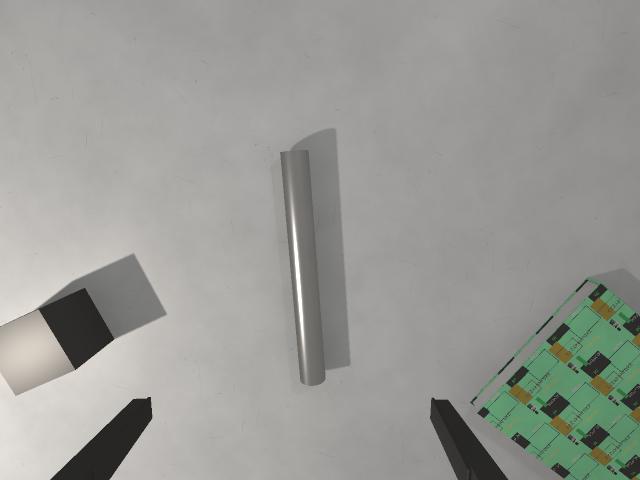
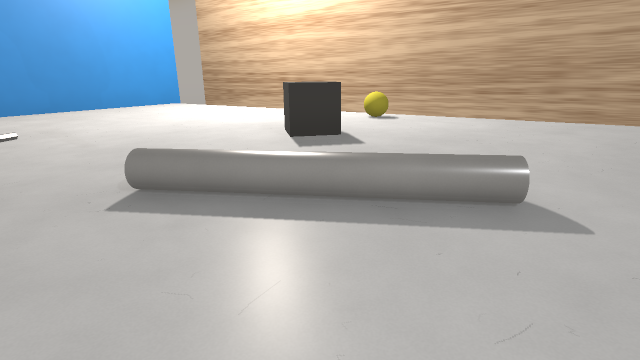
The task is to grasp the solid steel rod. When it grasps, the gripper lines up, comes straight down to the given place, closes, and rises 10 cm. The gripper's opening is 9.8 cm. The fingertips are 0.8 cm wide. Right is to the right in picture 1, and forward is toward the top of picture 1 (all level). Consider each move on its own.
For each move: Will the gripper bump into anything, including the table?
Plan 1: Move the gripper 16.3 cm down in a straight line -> No
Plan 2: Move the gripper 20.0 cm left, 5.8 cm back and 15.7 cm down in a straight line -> Yes
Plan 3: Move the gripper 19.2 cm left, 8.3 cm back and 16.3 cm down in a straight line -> Yes
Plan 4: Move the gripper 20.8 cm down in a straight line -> Yes
